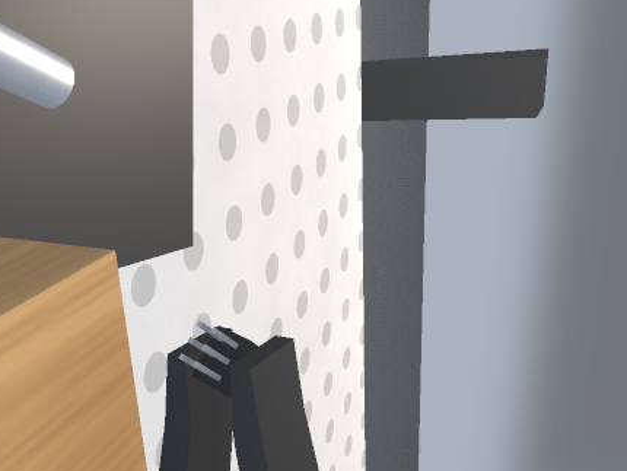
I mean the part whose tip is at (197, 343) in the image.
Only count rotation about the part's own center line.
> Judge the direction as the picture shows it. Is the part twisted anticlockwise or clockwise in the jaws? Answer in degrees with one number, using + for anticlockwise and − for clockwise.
-14
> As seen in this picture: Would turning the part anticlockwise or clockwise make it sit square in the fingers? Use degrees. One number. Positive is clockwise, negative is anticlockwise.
-14
